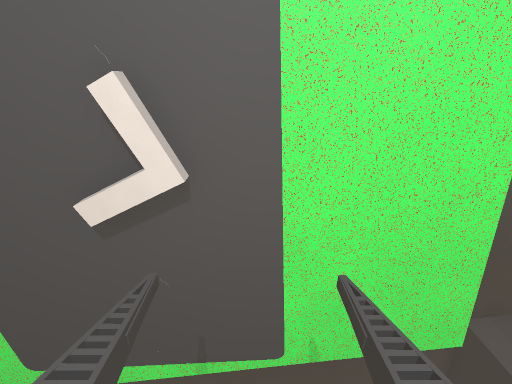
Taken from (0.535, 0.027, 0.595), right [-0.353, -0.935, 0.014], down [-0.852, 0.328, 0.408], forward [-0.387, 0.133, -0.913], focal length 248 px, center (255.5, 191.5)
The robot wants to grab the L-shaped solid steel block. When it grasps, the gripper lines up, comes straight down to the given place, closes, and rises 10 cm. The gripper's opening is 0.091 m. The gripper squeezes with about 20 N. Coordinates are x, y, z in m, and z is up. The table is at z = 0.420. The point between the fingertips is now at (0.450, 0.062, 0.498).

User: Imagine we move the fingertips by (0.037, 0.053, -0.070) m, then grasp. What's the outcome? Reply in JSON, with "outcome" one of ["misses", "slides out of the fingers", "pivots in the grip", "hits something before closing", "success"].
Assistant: {"outcome": "hits something before closing"}

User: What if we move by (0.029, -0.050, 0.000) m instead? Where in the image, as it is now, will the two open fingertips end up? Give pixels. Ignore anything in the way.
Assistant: (226, 198) and (432, 202)

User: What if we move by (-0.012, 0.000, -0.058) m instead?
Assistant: (194, 233) and (316, 235)

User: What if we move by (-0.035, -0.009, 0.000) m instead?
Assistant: (203, 319) and (366, 320)

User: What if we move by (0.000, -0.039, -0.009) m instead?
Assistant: (231, 245) and (404, 247)
